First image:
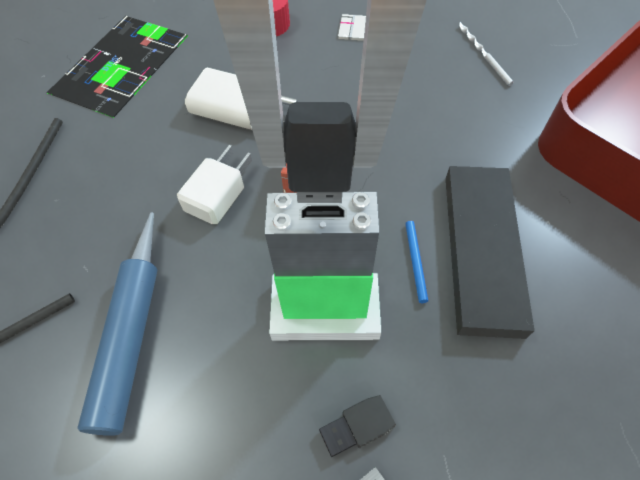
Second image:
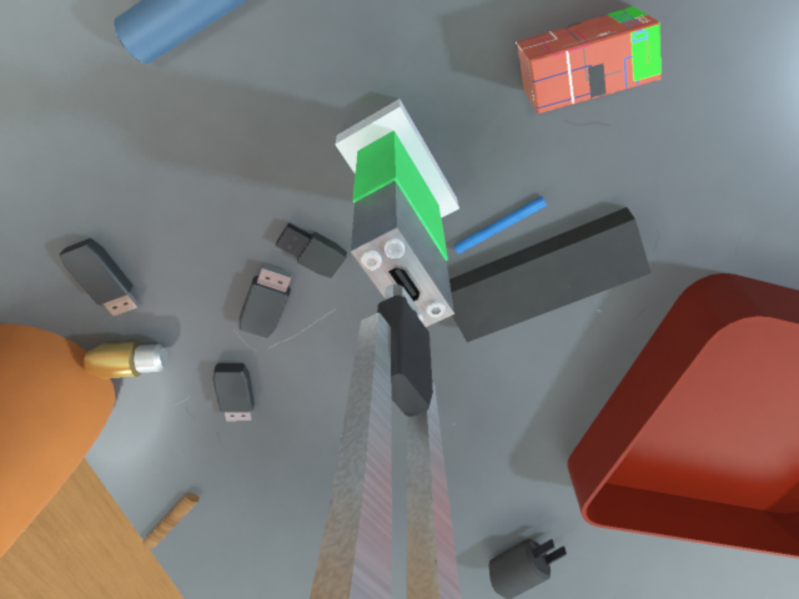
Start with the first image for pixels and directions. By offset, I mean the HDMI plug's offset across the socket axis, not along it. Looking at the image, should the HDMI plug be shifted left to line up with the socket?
No

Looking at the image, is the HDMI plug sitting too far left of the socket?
Yes

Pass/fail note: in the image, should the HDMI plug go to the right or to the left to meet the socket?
To the right

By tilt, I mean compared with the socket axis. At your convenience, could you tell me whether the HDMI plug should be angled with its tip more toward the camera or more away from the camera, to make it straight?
Toward

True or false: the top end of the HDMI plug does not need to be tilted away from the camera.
False
